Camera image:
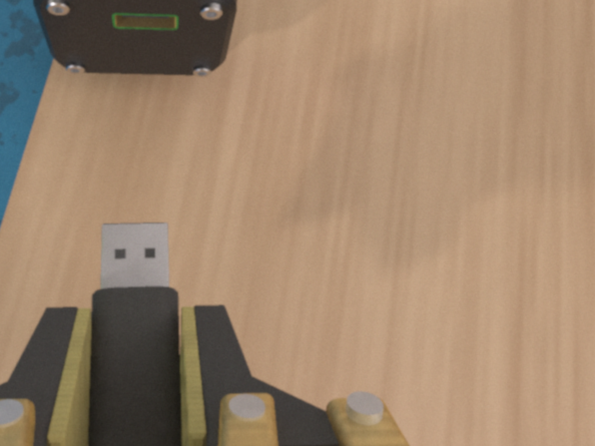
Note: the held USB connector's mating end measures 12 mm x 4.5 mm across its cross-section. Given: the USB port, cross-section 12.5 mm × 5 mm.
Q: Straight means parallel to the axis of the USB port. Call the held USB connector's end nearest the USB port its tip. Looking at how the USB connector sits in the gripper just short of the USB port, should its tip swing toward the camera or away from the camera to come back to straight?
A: Its tip should swing 4° toward the camera.
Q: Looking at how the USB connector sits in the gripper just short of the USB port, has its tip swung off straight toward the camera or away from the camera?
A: Its tip has swung 4° away from the camera.
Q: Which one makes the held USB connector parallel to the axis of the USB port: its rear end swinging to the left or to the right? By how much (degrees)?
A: 2 degrees left
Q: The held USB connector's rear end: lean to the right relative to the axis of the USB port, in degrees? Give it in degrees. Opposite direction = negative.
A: 2
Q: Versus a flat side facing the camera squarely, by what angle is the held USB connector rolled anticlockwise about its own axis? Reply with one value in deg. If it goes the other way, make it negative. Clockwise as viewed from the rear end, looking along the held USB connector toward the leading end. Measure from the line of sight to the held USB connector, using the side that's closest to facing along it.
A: 2
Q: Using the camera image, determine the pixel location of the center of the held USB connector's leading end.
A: x=135, y=225
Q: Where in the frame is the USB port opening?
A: x=145, y=21
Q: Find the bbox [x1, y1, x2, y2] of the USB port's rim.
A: [114, 14, 176, 28]
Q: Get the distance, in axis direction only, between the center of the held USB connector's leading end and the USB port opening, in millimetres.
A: 42.7
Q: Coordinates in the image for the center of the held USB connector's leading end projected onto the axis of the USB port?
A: x=140, y=225
